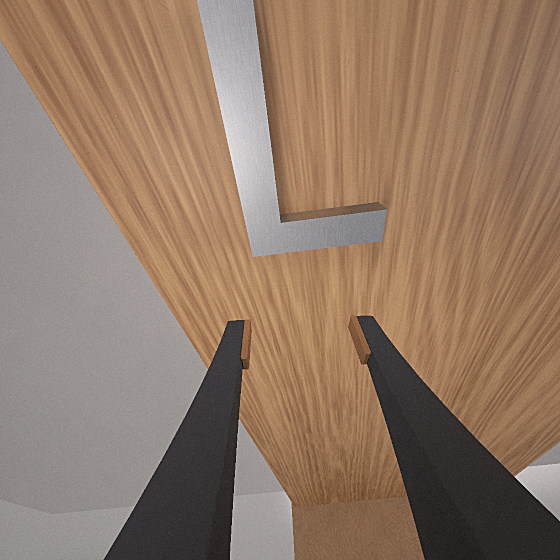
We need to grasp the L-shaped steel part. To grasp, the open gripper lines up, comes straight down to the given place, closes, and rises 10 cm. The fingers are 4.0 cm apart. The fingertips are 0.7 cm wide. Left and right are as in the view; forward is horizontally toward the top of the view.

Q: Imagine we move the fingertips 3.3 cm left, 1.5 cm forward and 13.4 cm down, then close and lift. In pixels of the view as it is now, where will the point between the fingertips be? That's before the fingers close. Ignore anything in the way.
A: (243, 190)

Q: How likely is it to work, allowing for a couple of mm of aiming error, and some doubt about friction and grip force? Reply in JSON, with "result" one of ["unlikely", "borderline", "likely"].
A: {"result": "unlikely"}

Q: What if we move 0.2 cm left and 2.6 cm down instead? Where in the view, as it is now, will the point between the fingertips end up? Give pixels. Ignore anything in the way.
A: (290, 284)

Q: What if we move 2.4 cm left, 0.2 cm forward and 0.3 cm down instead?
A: (241, 315)

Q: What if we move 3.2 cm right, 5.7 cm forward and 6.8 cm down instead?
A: (355, 140)

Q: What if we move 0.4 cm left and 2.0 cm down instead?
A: (288, 291)
